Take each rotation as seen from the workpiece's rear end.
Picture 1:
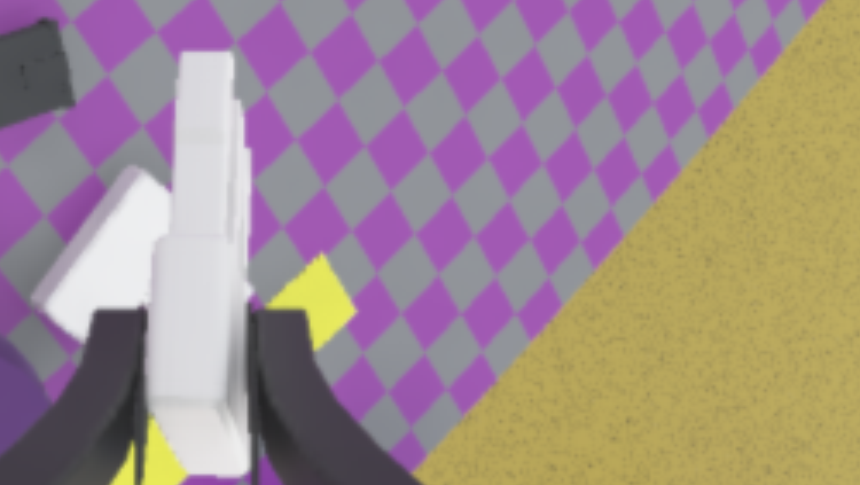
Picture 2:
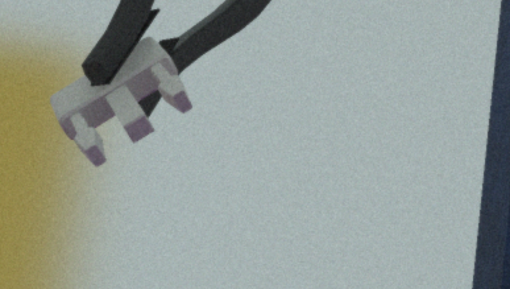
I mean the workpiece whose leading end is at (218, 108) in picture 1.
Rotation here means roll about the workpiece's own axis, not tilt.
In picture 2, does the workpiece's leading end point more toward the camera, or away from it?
Toward

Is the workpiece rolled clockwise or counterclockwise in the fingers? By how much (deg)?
Counterclockwise, 6°

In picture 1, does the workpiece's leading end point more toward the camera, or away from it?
Away
